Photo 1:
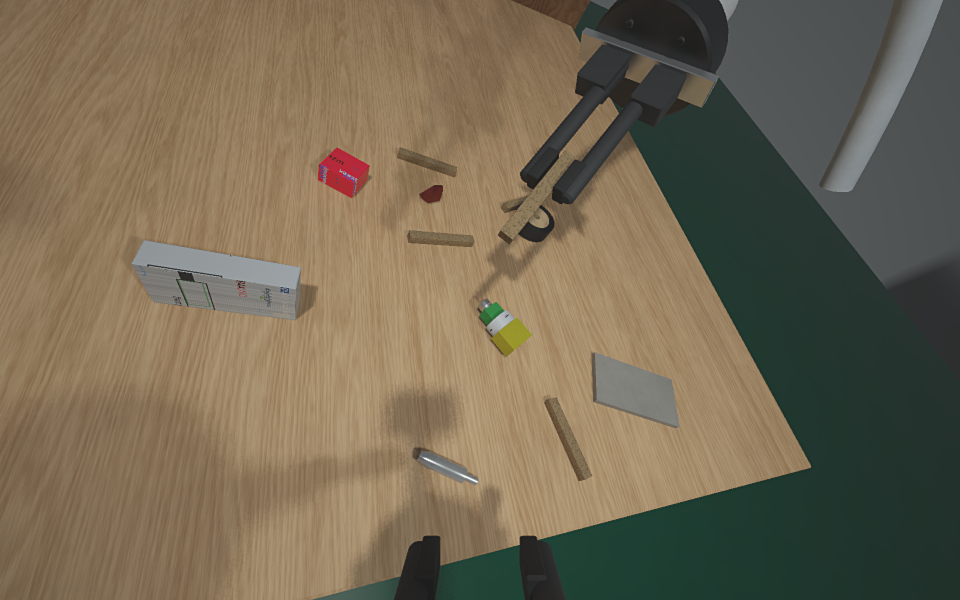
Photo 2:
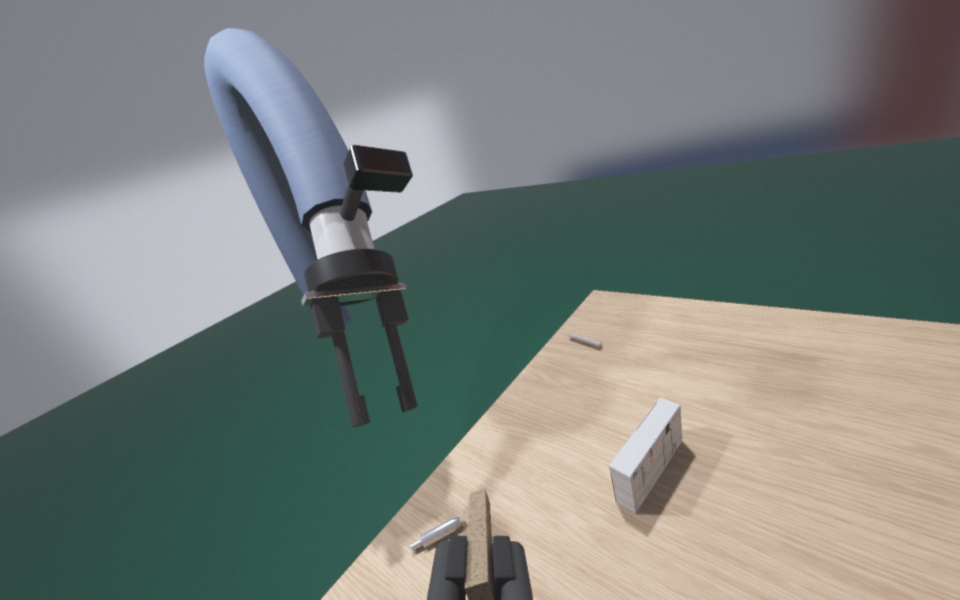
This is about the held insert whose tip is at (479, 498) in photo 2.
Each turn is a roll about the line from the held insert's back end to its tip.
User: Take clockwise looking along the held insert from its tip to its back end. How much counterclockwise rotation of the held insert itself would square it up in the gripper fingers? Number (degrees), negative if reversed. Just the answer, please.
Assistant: +18
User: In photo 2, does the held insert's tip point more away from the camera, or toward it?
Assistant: Away
